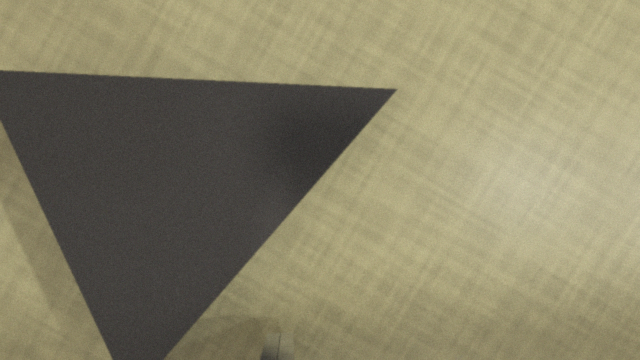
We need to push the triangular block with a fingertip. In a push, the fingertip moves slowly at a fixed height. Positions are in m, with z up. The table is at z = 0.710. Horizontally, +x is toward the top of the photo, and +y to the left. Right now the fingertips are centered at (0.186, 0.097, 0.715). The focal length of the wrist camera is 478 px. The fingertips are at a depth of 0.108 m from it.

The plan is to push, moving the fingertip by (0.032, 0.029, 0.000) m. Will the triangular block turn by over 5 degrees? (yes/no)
yes

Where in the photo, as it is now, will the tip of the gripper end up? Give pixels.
(150, 214)
